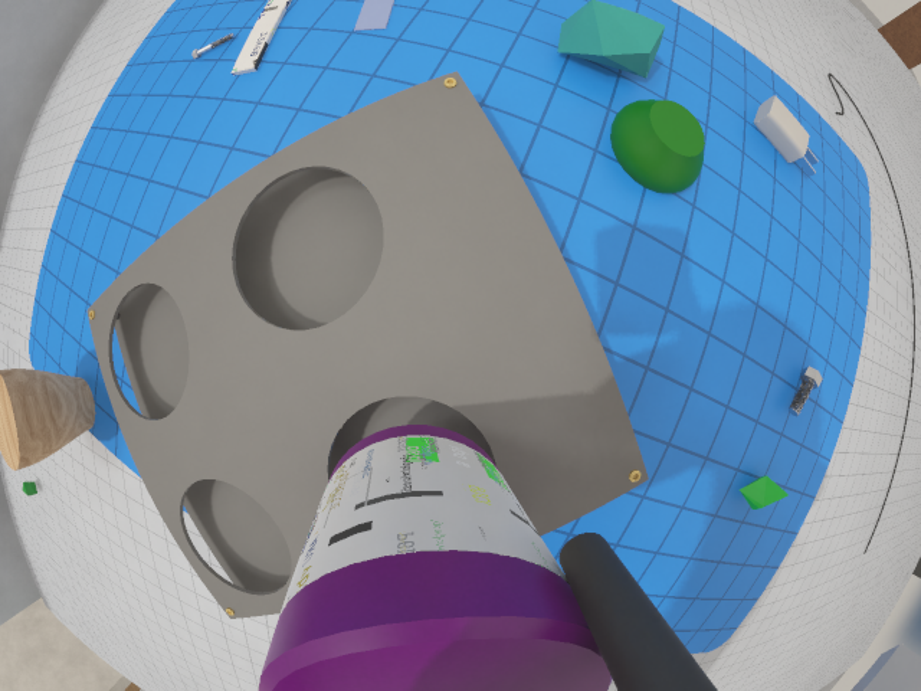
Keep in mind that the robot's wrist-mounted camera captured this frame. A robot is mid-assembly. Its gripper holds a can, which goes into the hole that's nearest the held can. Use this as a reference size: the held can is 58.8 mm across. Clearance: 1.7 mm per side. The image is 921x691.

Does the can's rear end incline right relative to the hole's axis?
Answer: Yes

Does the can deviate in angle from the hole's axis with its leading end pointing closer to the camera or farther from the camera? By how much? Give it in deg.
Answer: Closer, 1.0 degrees

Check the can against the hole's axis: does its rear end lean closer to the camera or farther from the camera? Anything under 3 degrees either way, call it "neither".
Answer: neither

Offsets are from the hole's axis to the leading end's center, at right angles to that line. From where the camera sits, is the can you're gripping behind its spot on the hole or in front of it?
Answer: Behind

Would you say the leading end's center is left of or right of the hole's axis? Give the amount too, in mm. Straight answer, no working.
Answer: Right, 4 mm

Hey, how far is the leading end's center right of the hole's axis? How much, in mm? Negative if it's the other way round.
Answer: 4

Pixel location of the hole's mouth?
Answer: (410, 480)

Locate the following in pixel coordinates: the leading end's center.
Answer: (416, 505)

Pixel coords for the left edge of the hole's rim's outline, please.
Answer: (328, 455)

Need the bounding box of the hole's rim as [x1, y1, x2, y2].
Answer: [328, 396, 497, 551]

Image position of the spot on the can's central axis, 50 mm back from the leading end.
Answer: (428, 617)

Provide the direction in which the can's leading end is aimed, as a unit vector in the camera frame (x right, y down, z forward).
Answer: [-0.16, -0.10, 0.98]

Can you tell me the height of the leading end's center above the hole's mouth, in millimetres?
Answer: 12 mm

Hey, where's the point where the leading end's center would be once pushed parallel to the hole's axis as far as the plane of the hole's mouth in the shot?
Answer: (419, 490)

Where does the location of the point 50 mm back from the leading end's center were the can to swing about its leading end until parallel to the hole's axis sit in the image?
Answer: (393, 608)
